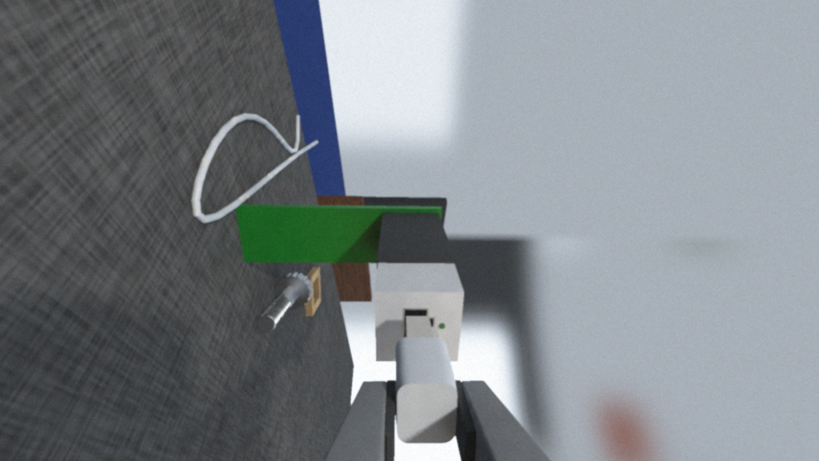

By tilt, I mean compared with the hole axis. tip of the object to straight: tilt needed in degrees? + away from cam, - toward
-11°

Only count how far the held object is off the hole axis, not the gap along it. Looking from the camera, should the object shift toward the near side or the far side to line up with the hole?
Far side

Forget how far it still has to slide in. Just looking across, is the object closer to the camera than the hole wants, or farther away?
closer
